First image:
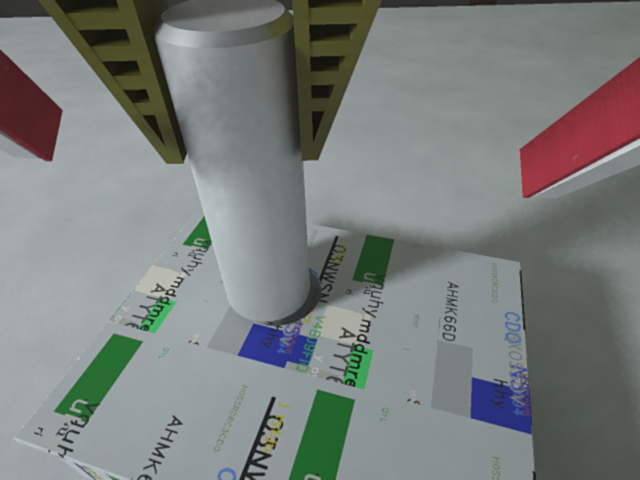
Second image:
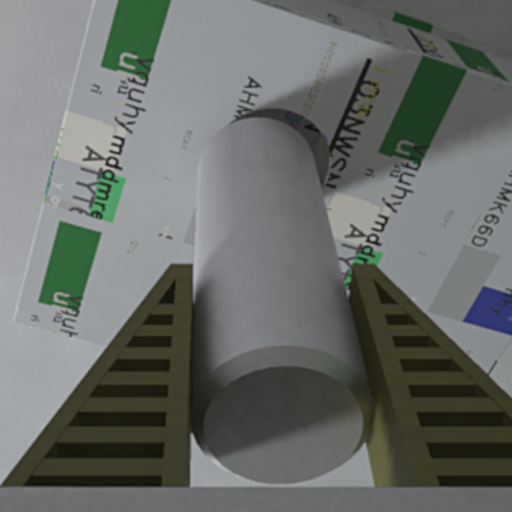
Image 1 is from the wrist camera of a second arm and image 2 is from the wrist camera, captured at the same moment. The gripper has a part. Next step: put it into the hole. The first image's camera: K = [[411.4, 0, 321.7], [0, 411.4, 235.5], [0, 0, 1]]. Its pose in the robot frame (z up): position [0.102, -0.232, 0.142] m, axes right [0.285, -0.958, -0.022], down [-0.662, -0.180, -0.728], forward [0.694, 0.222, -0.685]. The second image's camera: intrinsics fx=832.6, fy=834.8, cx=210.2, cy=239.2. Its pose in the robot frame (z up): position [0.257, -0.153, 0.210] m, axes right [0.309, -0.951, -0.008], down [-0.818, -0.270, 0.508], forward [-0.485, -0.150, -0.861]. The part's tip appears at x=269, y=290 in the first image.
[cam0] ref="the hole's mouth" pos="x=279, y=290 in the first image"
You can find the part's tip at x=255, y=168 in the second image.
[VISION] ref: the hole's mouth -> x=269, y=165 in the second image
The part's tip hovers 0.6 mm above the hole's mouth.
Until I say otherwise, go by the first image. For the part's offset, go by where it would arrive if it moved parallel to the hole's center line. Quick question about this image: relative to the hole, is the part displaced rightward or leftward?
It's displaced leftward.

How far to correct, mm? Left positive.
-3.3 mm

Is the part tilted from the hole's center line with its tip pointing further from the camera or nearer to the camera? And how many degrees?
Further, 1°
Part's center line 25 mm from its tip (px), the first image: x=260, y=236
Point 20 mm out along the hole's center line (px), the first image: x=273, y=247
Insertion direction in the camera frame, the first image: [0.02, 0.73, 0.69]
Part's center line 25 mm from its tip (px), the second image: x=261, y=222
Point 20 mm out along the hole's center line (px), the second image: x=274, y=206
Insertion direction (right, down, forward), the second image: [0.01, -0.51, 0.86]
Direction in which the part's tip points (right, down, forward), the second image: [0.00, -0.52, 0.86]
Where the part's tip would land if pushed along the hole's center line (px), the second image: x=255, y=167
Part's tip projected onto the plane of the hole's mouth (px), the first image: x=269, y=291

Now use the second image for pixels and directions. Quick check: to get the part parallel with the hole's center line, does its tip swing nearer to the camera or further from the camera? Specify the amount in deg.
Further, 1°
